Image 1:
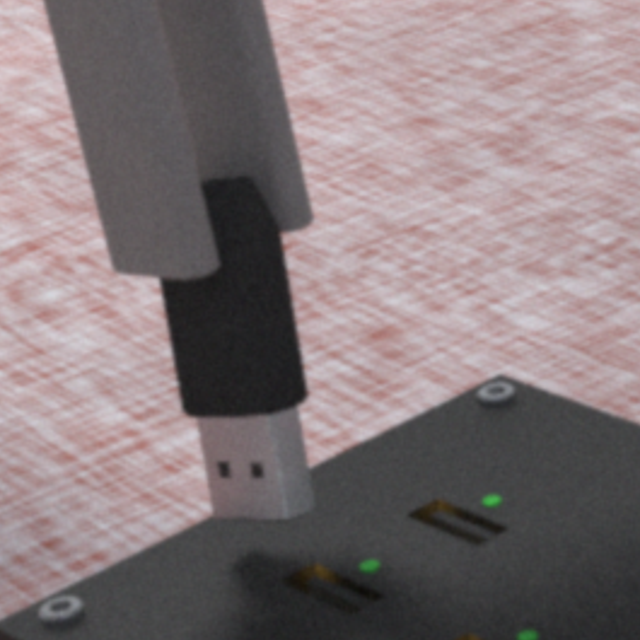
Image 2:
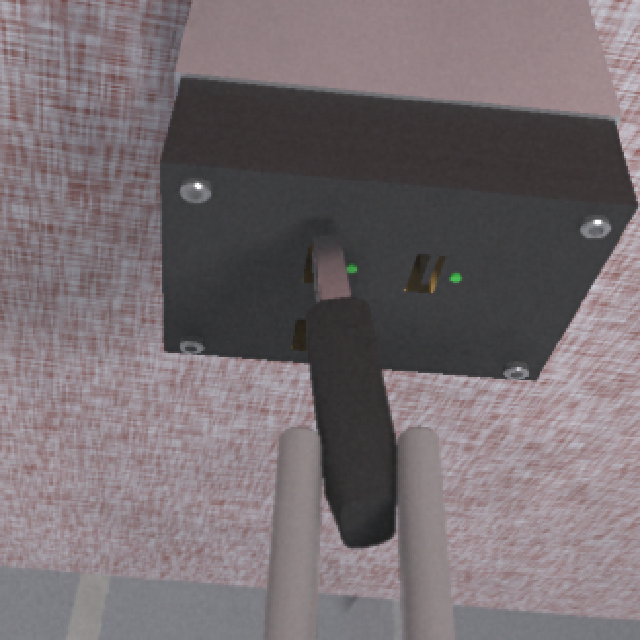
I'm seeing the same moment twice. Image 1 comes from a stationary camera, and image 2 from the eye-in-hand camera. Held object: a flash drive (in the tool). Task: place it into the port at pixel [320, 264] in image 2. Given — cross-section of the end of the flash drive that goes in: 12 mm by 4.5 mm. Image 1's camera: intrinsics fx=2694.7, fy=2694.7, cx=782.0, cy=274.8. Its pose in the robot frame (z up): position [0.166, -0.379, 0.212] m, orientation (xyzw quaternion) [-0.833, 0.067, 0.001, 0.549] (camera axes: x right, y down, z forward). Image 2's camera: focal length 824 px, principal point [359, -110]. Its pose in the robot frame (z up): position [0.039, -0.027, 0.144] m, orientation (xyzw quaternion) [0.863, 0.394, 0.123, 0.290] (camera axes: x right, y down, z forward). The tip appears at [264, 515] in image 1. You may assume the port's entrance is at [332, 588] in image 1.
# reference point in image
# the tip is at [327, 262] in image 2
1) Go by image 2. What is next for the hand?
Swing the flash drive's rear end 10 deg to the left and 13 deg further from the camera, pivoting on its tip. Turn it 8 deg clockwise, as seen from its rear end. Shift the flash drive 1.1 mm to the left and 10.7 mm further from the camera. Then push it straight in.
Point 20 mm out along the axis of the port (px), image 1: [305, 422]
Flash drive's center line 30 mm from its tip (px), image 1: [218, 246]
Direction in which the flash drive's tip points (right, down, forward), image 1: [0.14, 0.98, 0.13]
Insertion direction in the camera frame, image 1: [0.07, 0.91, 0.40]
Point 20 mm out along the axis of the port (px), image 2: [313, 393]
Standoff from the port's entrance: 5.5 mm
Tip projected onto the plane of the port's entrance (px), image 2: [328, 230]
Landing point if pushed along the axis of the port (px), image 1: [272, 559]
